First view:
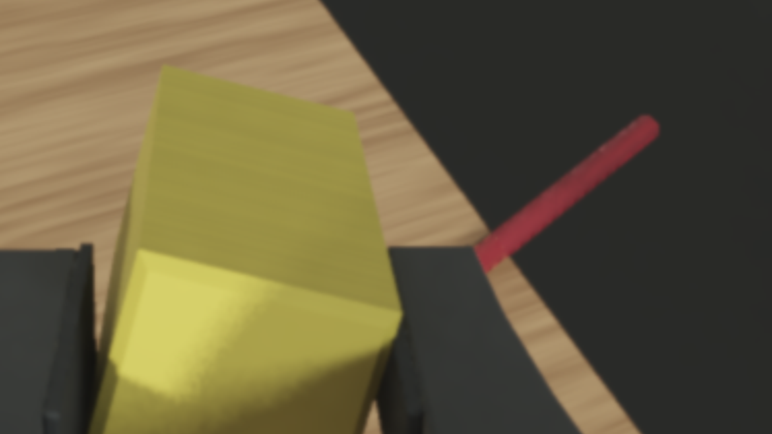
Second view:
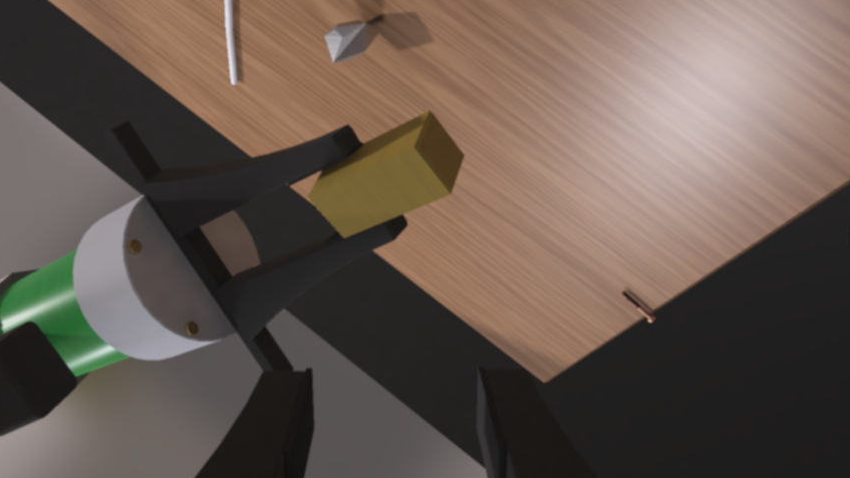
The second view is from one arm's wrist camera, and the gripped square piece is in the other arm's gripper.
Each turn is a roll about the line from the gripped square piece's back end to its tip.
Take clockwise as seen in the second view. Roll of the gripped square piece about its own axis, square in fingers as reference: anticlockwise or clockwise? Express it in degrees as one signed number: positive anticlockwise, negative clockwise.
15
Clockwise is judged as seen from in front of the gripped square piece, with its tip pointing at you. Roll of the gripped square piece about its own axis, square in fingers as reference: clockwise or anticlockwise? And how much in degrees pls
15° anticlockwise
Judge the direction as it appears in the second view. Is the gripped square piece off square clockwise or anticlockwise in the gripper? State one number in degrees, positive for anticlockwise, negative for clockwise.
15
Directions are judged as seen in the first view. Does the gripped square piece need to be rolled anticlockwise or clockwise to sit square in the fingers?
anticlockwise
